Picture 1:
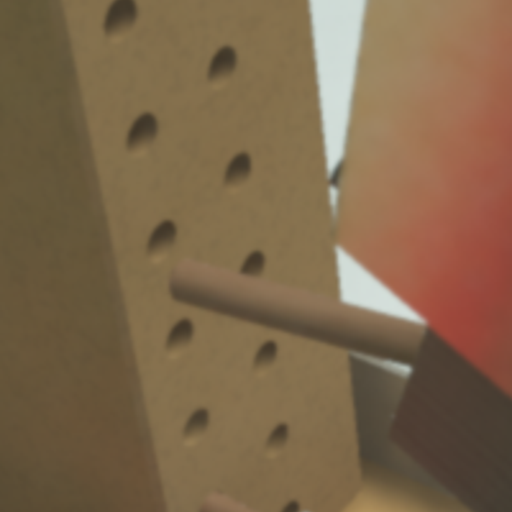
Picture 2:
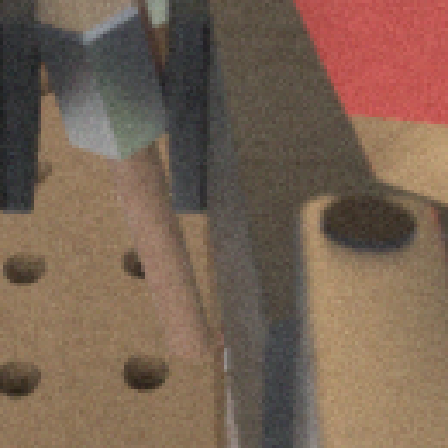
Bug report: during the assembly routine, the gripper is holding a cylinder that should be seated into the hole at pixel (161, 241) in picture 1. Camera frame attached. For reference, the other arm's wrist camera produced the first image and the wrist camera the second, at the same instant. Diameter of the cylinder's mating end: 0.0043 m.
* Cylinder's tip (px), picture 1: (179, 279)
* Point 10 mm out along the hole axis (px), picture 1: (237, 275)
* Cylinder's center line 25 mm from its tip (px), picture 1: (399, 340)
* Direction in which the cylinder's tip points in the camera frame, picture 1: [-0.84, -0.23, 0.49]
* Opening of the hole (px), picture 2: (145, 371)
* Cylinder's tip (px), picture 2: (190, 341)
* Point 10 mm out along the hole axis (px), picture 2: (136, 307)
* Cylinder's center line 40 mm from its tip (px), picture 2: (104, 63)
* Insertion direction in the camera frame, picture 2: [0.10, 0.78, 0.61]
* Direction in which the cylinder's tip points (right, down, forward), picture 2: [0.20, 0.72, 0.67]
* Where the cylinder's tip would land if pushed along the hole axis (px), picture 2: (194, 383)
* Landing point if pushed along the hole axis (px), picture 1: (128, 256)
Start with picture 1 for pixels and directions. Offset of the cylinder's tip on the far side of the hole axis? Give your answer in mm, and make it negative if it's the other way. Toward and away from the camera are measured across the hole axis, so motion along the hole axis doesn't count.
-4
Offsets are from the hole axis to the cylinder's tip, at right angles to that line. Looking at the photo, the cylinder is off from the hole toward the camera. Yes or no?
Yes
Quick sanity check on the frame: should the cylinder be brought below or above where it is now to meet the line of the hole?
Above
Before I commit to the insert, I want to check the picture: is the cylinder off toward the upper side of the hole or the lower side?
It's off toward the lower side in the picture.
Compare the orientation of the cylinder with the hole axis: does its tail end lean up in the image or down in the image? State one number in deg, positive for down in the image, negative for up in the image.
-8
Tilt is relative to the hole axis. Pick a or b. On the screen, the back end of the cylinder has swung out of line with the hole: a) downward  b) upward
b
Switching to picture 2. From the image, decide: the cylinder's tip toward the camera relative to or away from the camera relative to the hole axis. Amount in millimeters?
Toward, 2 mm
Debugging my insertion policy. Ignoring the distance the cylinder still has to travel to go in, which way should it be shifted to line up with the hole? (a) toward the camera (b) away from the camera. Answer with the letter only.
b
